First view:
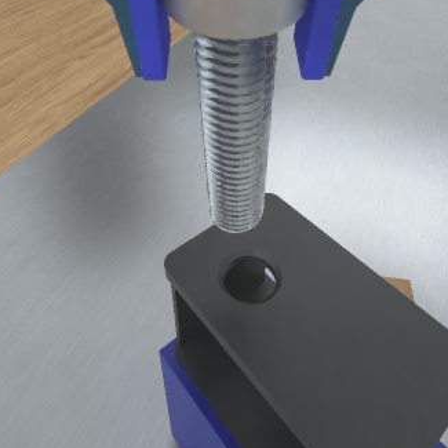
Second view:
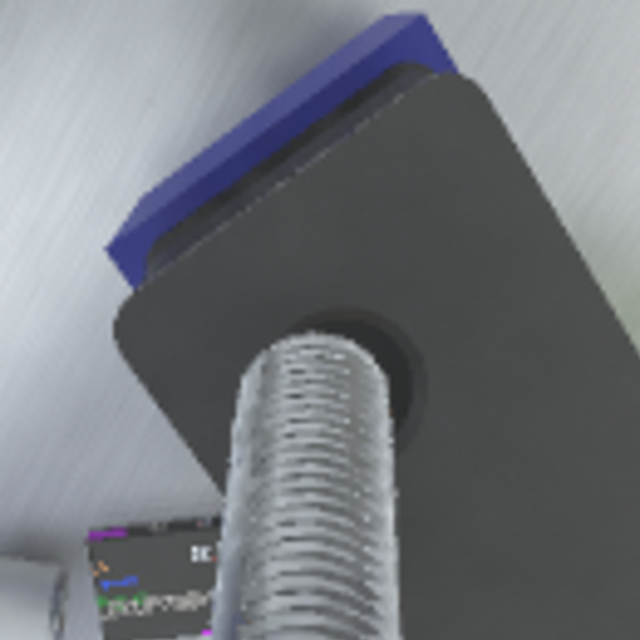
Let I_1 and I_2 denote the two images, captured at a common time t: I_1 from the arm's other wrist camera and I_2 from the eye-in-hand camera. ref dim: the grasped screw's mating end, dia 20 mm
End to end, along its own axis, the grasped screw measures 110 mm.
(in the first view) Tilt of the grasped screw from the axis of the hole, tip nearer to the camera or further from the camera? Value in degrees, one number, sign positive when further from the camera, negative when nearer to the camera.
+14
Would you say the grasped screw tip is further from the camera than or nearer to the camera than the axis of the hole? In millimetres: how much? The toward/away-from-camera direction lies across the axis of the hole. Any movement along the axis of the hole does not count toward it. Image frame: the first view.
4.9 mm further
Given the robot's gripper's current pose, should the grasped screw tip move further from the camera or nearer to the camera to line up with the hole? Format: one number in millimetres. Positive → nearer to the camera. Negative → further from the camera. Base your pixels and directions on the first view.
+4.9
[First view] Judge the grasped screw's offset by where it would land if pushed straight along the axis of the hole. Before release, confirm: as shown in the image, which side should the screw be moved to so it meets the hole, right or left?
Right
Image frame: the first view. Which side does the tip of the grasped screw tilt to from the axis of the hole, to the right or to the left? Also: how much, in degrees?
0°
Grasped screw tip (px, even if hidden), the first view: x=236, y=209
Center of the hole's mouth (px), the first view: x=249, y=275
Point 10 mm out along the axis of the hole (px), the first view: x=250, y=258
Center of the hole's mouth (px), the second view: x=343, y=393
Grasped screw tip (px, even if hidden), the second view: x=314, y=401
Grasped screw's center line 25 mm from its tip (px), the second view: x=311, y=499
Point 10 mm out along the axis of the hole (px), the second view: x=346, y=409
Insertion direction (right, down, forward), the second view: [-0.02, -0.42, 0.91]
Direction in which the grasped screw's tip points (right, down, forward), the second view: [0.02, -0.62, 0.78]
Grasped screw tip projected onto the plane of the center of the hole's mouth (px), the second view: x=308, y=354
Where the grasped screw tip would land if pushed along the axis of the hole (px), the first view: x=235, y=263
